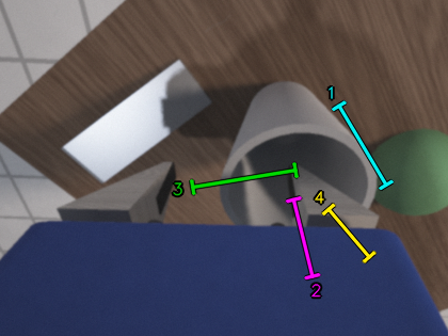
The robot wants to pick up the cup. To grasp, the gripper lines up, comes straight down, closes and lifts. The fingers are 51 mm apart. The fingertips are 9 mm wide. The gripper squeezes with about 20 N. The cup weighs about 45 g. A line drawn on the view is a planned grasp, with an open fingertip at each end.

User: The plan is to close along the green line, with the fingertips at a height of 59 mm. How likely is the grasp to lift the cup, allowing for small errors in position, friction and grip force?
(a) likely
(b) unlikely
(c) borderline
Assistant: a
